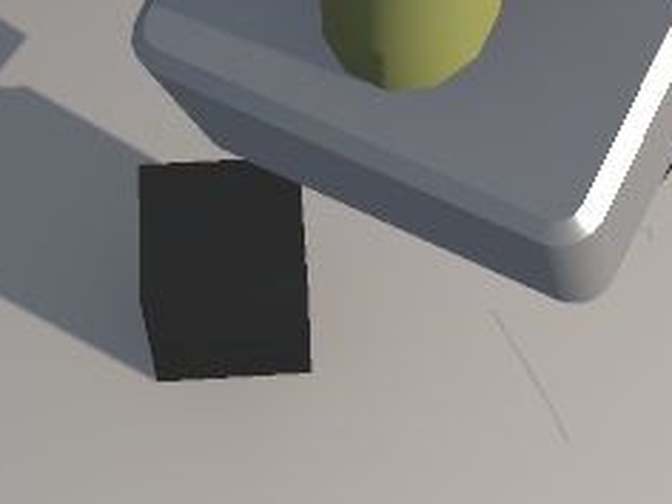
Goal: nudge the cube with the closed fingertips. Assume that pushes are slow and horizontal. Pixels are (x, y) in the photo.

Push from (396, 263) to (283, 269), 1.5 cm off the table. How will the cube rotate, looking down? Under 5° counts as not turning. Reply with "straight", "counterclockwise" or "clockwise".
straight
